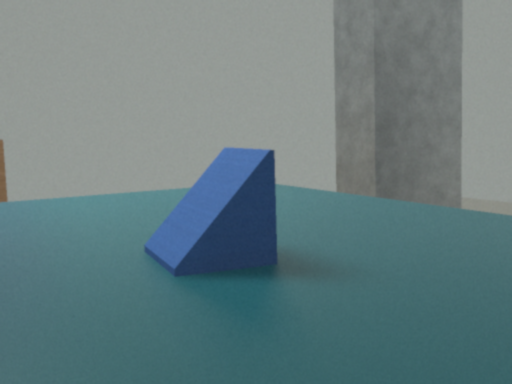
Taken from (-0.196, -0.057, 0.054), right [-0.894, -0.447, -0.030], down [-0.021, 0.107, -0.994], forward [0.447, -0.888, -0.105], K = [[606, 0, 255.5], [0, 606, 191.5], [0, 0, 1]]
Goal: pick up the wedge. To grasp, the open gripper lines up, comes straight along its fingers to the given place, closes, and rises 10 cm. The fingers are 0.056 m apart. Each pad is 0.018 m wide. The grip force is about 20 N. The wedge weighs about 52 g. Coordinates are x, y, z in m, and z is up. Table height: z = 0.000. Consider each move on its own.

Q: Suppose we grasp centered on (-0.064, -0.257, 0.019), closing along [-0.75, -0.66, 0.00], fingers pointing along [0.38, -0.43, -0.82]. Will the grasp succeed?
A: No

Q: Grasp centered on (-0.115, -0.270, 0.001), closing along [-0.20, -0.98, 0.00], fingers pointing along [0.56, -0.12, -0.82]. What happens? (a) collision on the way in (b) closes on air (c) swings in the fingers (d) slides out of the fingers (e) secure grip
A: a
